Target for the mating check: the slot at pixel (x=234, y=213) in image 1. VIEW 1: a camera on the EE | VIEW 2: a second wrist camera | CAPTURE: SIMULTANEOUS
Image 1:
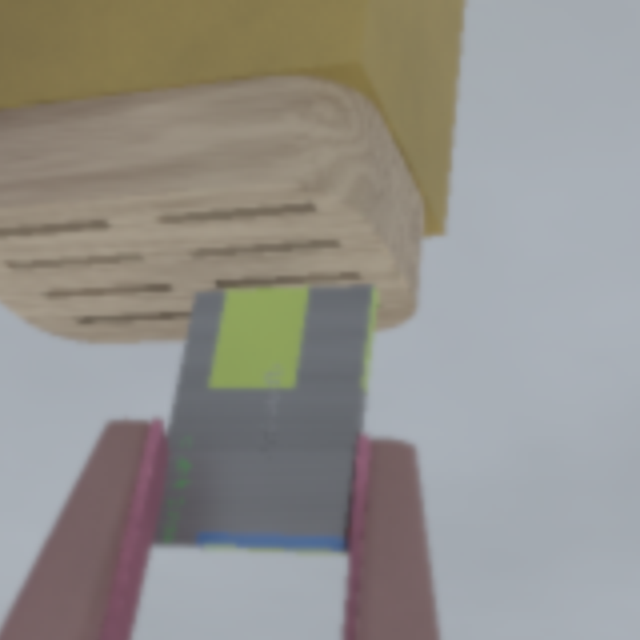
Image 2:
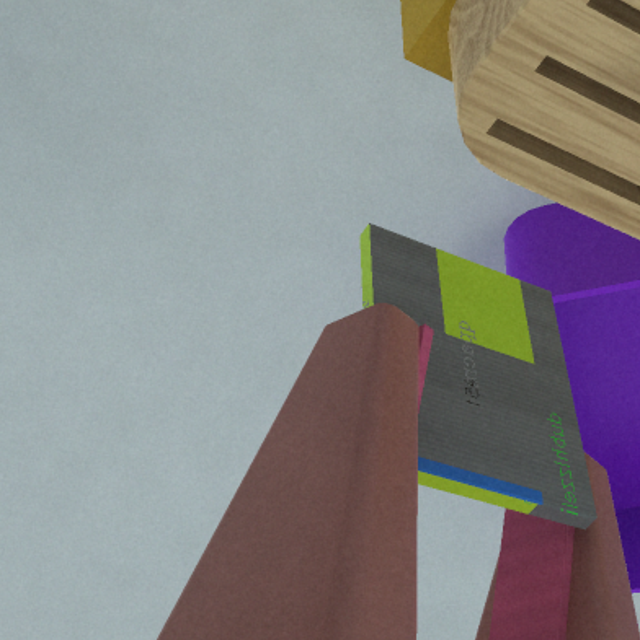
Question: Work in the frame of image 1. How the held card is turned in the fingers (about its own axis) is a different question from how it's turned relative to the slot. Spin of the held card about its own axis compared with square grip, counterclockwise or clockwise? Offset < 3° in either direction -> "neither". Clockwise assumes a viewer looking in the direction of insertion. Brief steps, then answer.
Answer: Across its leading end, its midline runs from (199, 294) to (376, 287)
Square in the fingers, that would run from (190, 280) to (380, 300)
So it's rolled about 19° counterclockwise
Final answer: counterclockwise

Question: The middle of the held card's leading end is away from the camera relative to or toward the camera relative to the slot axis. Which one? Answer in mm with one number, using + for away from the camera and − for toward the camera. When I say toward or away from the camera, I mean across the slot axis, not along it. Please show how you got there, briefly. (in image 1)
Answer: Image 1: leading end at (285, 290), slot at (234, 213)
Image 2: leading end at (458, 263), slot at (573, 164)
Let g be the gap along the axis, d the offset away from image 1's camera, and s the offset to the right in image 1
s ≈ 8.2 mm
In image 1 it looks 8.5 mm out along the axis: 0.88 g + 0.48 d - 0.01 s = 8.5
In image 2 it looks -15.1 mm across the axis (right is positive): 0.95 d - 0.32 s = -15.1
Solving: g = 16.9 mm, d = -13.1 mm
Final answer: -13.1
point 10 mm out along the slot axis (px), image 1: (224, 276)
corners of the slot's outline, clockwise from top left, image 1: (153, 215), (312, 202), (318, 211), (161, 224)
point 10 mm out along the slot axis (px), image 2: (584, 216)
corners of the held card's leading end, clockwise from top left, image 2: (369, 221), (550, 290), (540, 301), (359, 234)
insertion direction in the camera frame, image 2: [-0.15, -0.62, 0.77]
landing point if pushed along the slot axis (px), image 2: (449, 169)
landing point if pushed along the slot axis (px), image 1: (300, 175)
